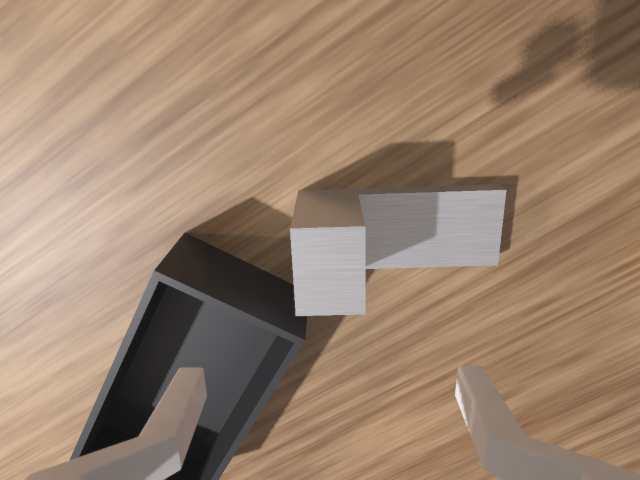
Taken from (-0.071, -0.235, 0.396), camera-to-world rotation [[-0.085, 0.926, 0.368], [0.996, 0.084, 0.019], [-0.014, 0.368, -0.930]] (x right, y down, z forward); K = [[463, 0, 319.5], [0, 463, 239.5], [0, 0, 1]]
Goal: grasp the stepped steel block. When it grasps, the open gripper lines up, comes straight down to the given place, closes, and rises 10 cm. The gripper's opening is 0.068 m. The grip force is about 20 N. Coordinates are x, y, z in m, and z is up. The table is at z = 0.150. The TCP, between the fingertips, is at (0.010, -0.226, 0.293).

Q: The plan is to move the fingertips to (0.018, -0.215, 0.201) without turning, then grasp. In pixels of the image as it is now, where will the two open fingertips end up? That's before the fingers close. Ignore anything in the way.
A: (278, 268) and (425, 266)

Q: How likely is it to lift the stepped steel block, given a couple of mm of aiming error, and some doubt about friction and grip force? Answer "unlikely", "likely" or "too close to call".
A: likely

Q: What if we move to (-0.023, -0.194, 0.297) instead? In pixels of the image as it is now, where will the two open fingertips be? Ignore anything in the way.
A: (334, 290) and (621, 288)

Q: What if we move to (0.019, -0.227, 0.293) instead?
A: (203, 407) and (448, 406)

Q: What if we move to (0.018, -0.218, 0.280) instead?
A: (243, 377) and (468, 376)

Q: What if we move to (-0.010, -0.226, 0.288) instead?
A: (209, 309) and (465, 307)

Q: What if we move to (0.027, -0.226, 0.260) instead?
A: (228, 359) and (422, 358)
